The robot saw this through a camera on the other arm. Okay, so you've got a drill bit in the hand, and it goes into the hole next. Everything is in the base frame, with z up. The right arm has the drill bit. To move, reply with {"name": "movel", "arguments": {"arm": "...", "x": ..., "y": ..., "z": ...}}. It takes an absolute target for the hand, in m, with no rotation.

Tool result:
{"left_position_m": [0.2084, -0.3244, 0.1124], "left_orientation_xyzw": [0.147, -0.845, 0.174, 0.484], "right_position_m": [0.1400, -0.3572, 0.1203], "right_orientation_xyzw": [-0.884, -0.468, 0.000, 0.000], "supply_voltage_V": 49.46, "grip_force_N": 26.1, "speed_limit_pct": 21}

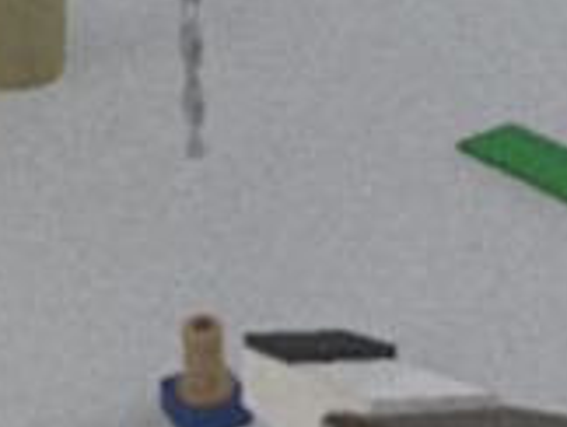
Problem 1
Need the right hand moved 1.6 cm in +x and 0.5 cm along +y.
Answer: {"name": "movel", "arguments": {"arm": "right", "x": 0.1560, "y": -0.3522, "z": 0.1203}}
